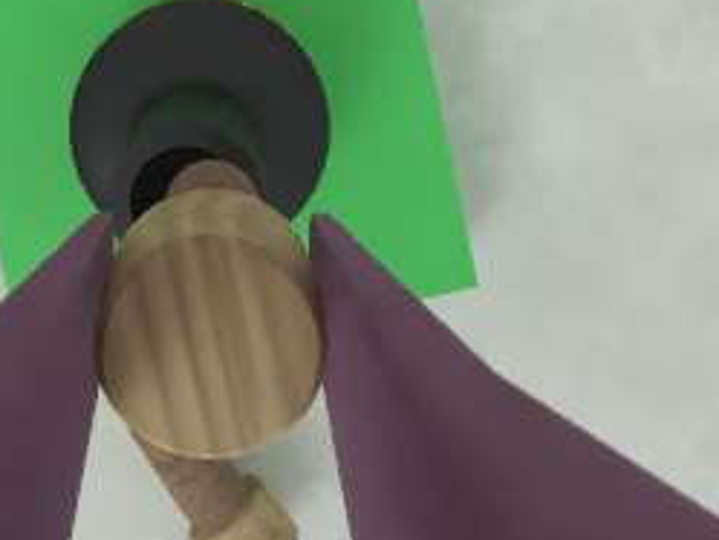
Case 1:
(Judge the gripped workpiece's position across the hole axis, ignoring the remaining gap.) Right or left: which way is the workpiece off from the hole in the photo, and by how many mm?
Right, 3.9 mm

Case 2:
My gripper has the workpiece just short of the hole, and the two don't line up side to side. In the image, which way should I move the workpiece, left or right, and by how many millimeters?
Left, 3.9 mm

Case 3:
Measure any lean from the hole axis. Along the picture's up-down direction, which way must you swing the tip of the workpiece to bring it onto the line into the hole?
Downward

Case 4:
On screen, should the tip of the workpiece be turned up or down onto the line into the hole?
down

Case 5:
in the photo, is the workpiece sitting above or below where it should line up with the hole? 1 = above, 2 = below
1

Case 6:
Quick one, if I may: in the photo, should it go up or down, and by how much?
Down, 1.7 mm
